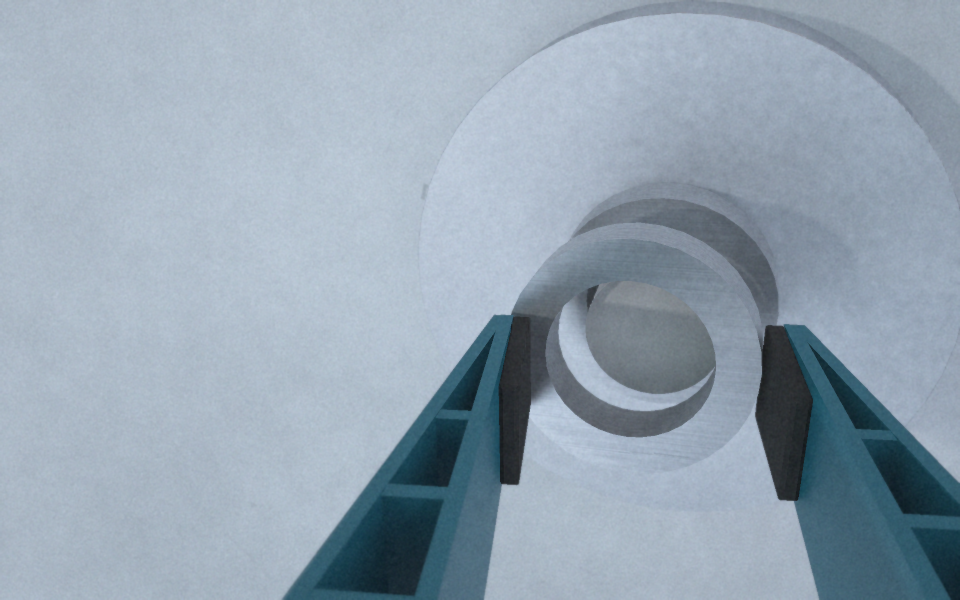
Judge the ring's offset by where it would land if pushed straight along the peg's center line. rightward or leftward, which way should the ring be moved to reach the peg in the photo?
rightward
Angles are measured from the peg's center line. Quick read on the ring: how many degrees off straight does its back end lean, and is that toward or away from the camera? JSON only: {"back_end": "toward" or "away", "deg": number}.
{"back_end": "toward", "deg": 3}
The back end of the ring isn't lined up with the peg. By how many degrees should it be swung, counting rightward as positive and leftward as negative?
+2°
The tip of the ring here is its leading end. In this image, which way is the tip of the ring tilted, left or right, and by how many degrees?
Right, 2 degrees
